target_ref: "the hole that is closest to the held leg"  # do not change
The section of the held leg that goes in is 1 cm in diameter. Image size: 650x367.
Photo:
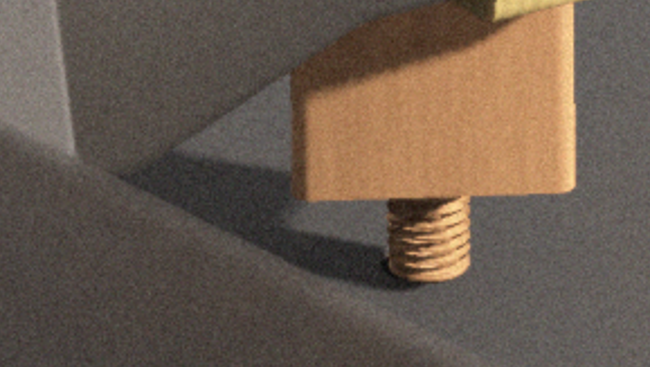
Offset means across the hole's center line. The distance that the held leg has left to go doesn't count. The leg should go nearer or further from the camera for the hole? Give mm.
Further, 3.8 mm.

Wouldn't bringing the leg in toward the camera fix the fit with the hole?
No

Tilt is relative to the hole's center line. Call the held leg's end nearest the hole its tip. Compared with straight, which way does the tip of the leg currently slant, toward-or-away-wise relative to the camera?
Toward the camera

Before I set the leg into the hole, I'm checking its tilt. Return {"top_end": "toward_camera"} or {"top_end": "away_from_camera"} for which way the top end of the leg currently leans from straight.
{"top_end": "away_from_camera"}

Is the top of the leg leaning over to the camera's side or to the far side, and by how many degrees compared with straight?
To the far side, 5 degrees.

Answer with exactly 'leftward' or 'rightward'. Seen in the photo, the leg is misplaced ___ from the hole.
rightward

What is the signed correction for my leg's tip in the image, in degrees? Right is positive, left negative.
-3°

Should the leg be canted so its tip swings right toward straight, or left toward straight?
Left
